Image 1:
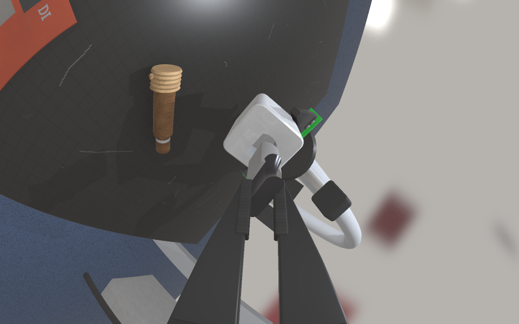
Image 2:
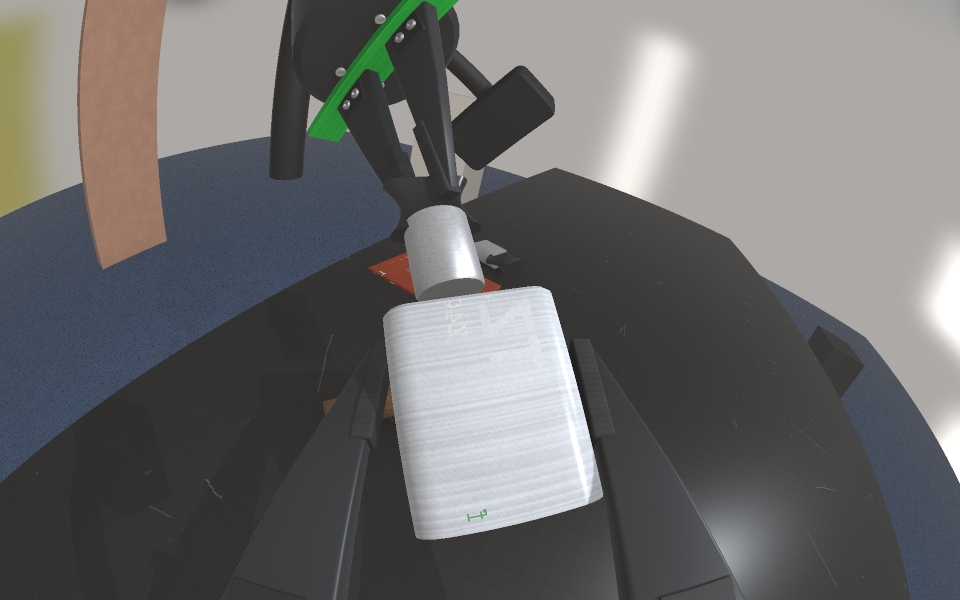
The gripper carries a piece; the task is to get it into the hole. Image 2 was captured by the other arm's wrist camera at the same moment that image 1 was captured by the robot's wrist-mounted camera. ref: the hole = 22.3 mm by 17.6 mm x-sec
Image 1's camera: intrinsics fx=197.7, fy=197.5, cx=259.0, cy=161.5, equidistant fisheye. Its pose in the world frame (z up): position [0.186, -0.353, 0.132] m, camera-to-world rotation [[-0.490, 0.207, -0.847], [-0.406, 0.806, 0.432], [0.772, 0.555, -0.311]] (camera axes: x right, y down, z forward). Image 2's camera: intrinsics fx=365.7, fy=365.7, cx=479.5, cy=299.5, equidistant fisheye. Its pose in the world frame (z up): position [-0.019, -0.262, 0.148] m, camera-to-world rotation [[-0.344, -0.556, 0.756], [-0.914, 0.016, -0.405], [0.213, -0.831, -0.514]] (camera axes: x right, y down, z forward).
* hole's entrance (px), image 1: [261, 148]
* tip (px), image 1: [263, 155]
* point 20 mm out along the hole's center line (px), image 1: [260, 160]
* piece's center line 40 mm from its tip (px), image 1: [262, 194]
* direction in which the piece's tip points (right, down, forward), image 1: [0.03, -0.54, 0.84]
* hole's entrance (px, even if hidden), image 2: [455, 326]
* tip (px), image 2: [451, 293]
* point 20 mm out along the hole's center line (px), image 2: [445, 268]
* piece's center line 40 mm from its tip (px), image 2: [427, 191]
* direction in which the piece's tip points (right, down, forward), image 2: [0.25, 0.91, -0.32]
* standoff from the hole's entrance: 10.2 mm
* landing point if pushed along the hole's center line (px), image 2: [456, 324]
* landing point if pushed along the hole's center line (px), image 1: [263, 149]
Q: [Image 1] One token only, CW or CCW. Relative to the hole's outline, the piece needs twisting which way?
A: CW
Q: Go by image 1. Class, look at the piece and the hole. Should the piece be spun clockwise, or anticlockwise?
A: clockwise
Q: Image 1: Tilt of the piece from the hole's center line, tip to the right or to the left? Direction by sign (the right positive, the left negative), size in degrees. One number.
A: -1
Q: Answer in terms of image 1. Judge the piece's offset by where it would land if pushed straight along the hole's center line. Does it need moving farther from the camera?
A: No.
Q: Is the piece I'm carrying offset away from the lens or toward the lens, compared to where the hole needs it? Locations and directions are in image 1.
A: It's offset away from the lens.
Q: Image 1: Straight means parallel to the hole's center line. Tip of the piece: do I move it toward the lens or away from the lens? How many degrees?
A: Away from the lens, 5°
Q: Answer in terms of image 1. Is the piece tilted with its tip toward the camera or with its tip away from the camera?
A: It's tilted 5° with its tip toward the camera.
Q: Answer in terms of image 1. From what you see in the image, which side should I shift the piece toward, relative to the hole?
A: The left
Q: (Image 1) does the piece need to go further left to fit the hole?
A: yes
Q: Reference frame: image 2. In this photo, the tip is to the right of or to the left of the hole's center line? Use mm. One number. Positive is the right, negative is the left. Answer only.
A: 0.5
